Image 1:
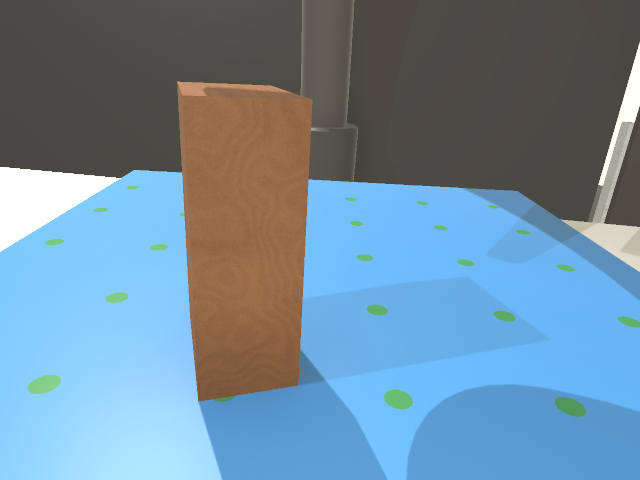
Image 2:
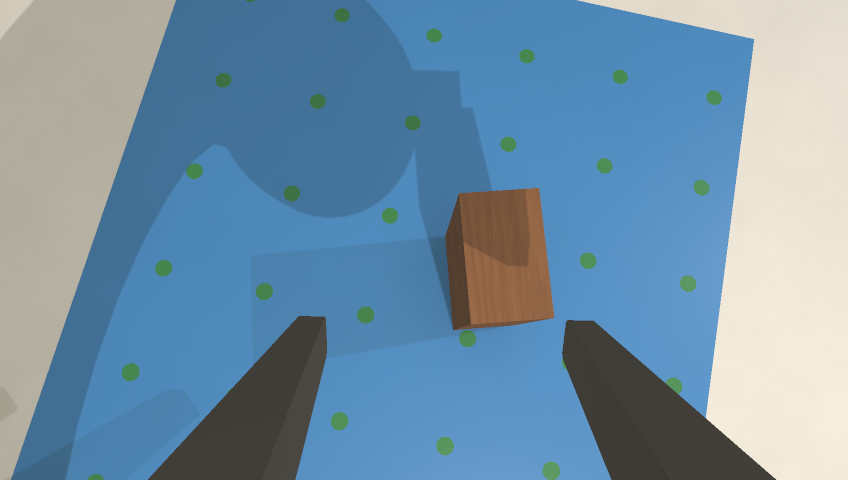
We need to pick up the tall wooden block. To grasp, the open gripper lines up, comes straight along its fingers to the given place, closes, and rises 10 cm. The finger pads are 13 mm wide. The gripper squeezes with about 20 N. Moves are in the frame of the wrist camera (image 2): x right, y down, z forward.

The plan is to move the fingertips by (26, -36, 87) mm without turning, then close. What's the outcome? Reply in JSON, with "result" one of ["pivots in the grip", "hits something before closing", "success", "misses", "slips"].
{"result": "success"}

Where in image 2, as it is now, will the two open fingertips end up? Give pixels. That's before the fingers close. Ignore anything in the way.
(419, 219) and (573, 222)

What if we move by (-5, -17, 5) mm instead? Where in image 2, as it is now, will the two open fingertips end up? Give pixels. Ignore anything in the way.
(311, 274) and (542, 278)

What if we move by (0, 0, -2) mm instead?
(325, 335) and (566, 339)

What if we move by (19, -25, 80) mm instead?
(403, 244) and (562, 247)
